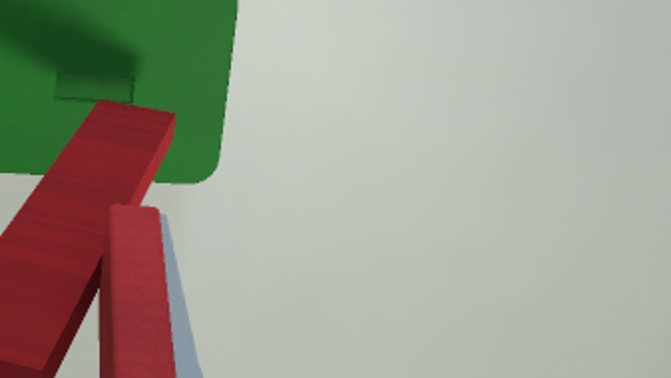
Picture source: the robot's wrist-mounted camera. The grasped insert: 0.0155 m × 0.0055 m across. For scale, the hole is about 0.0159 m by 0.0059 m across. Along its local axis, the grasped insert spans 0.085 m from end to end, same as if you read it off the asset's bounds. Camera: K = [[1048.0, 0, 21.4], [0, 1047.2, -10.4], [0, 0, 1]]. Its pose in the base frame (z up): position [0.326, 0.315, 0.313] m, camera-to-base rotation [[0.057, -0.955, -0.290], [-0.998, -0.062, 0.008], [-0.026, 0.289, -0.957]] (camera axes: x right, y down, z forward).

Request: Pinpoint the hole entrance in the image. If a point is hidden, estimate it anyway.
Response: (94,89)
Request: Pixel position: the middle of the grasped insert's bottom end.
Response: (136,118)
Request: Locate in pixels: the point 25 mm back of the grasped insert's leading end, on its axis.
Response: (104,171)
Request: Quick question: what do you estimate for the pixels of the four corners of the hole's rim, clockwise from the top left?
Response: (57,73), (132,78), (130,104), (56,99)
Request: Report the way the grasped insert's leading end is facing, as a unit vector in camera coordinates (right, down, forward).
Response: [0.33, -0.27, 0.91]
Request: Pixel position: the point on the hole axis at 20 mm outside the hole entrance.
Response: (98,128)
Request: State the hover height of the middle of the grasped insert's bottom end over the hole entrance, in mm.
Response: 14
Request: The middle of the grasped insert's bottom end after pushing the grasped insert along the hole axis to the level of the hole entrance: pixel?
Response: (130,91)
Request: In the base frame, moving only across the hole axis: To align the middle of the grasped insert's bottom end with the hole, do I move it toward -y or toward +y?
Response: +y
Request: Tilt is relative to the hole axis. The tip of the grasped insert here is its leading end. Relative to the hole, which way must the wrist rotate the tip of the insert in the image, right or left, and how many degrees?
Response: Left, 17 degrees
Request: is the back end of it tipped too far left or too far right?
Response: left
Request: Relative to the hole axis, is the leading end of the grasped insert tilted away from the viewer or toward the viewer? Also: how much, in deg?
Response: 3 degrees away
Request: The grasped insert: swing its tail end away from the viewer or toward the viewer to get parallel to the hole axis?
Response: Away
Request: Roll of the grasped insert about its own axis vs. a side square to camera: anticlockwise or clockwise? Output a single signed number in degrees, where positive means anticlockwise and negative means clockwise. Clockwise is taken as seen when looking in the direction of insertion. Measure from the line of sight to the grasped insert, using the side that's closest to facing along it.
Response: 23
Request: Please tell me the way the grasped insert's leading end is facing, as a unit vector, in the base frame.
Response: [0.01, -0.30, -0.95]
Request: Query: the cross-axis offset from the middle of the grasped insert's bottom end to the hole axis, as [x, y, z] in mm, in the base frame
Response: [0.1, 7.8, 0.0]
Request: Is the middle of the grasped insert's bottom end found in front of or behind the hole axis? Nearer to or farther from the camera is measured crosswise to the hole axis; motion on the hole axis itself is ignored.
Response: Behind
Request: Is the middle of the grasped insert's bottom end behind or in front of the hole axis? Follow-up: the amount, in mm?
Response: 2 mm behind
